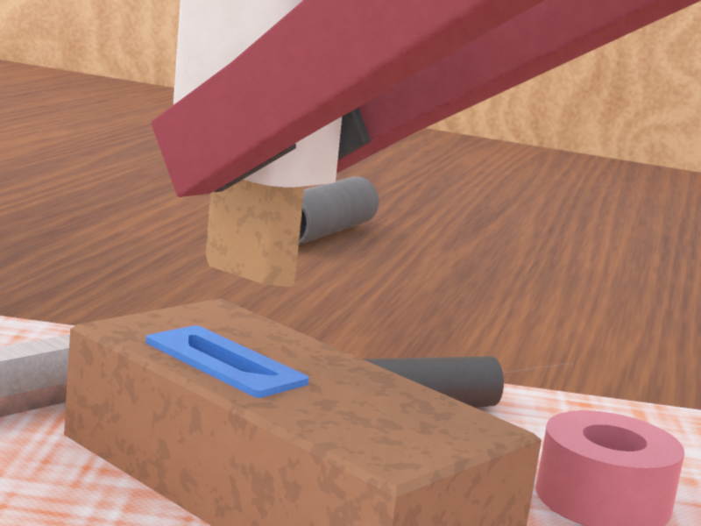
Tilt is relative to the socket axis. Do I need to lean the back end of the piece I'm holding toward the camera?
Yes.
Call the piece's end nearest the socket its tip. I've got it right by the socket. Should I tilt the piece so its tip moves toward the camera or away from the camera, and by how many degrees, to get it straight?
Tip away from the camera, 2°
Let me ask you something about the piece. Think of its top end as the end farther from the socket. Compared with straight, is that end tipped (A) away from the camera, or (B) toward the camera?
A
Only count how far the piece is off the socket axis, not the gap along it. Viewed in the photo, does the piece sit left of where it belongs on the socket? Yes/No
No
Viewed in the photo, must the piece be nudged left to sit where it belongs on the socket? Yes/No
Yes
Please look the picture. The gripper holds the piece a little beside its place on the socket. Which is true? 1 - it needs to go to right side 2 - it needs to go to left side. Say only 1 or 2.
2
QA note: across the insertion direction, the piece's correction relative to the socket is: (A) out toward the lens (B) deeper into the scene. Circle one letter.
B
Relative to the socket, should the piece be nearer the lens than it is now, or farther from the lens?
Farther
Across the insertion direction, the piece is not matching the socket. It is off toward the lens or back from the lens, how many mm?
Toward the lens, 3 mm.
